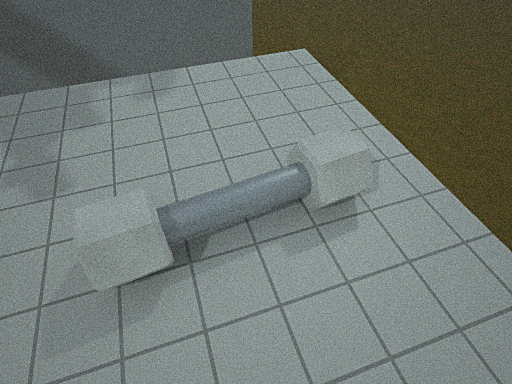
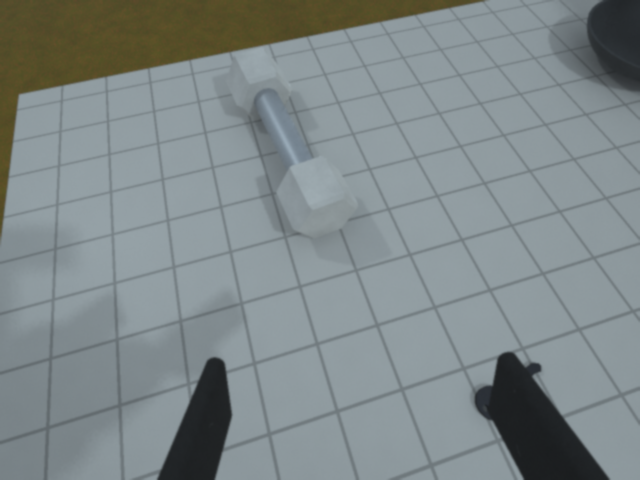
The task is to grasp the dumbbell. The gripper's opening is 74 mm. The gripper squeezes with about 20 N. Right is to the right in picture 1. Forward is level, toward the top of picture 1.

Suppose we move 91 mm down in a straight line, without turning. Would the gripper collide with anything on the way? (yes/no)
no
